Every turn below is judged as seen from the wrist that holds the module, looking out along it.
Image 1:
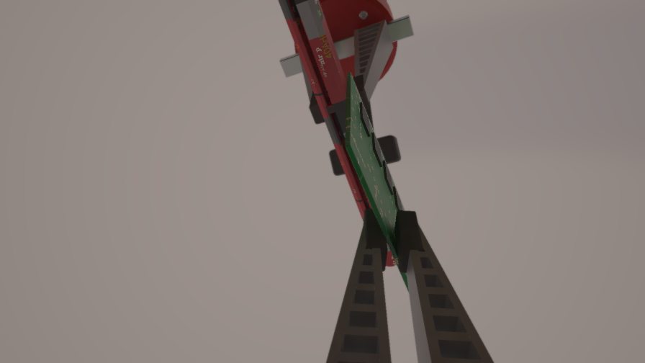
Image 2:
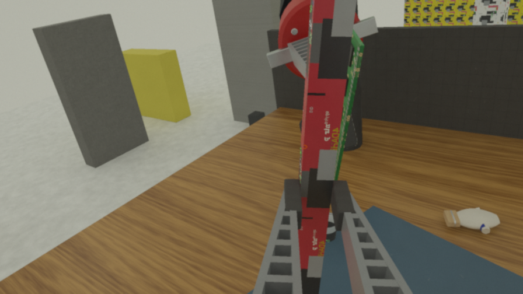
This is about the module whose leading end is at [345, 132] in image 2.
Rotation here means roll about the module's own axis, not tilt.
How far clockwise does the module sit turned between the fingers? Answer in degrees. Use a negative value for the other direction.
-23.7

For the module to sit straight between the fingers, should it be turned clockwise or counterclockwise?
clockwise
